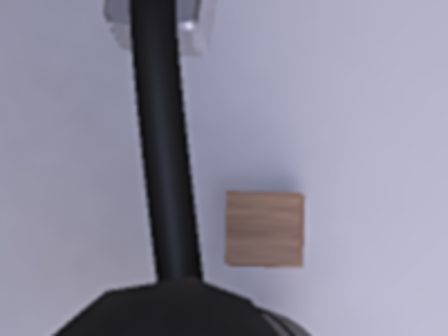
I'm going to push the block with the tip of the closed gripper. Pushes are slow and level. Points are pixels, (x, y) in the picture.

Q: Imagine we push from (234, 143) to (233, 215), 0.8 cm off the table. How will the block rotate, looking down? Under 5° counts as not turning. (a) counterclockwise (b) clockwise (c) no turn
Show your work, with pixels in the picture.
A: In the picture, it goes mostly down.
The center of mass is at (265, 229).
The push's line passes left of the center of mass.
Pushing down, left of the center of mass, turns it counterclockwise.
Answer: a
